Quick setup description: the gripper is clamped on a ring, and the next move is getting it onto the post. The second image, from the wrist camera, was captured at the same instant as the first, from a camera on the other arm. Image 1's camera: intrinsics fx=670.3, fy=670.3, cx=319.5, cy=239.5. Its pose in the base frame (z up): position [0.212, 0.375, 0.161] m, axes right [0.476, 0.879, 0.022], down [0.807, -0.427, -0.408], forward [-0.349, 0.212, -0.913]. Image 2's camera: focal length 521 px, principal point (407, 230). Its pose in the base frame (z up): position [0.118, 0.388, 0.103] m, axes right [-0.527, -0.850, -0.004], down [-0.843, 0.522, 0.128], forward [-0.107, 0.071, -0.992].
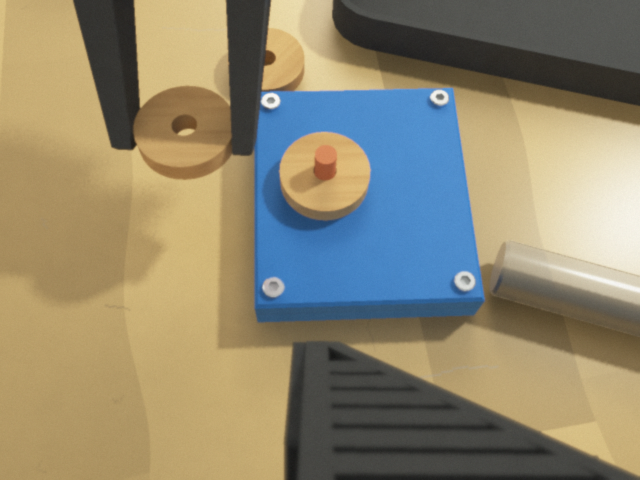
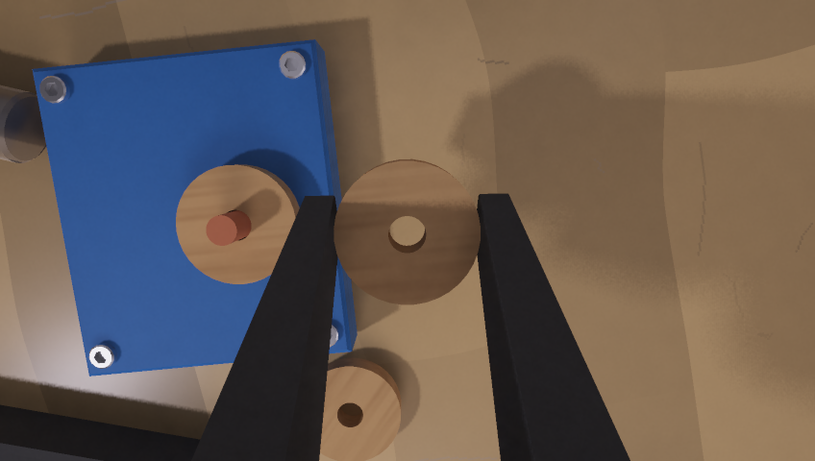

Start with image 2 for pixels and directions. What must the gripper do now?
Tilt the ring's back end 3° toward the top of the picture, pivoting on its leading end. Shift the ring 38.4 mm to the left and 1.2 mm toward the bottom of the picture. Then push it straight on.
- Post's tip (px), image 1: (326, 154)
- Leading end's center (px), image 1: (188, 139)
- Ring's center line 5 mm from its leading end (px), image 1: (185, 128)
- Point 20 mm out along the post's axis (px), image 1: (328, 113)
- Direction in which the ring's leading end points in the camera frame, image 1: [-0.02, 0.46, 0.89]
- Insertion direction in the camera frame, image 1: [-0.02, 0.41, 0.91]
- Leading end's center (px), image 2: (407, 228)
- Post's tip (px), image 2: (221, 230)
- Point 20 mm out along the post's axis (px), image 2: (178, 245)
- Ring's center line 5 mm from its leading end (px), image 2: (407, 233)
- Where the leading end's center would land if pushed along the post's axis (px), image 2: (407, 225)
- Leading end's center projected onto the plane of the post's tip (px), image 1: (191, 149)
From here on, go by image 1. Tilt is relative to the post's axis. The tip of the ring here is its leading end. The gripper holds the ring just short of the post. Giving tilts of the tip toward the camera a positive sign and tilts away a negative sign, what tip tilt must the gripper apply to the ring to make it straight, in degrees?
-3°
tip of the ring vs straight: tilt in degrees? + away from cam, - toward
-3°
